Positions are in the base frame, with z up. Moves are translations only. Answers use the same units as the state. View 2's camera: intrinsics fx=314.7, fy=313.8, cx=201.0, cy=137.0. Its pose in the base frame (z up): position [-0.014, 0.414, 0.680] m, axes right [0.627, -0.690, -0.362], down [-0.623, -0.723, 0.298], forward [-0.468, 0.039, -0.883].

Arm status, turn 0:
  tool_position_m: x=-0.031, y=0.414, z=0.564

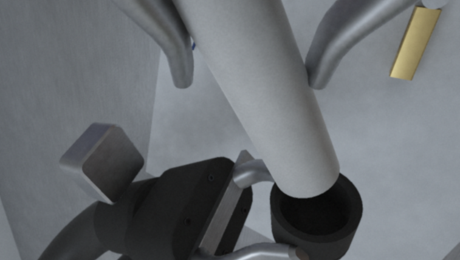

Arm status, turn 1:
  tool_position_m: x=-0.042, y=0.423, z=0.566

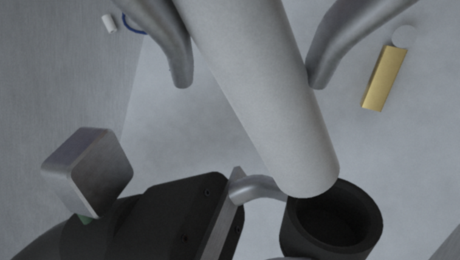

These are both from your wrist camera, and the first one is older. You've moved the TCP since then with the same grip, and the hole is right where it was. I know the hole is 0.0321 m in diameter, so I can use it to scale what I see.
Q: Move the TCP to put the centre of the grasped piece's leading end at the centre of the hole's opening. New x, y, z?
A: x=-0.043, y=0.404, z=0.573

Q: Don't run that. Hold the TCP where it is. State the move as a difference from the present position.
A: x=0.000, y=0.000, z=0.000
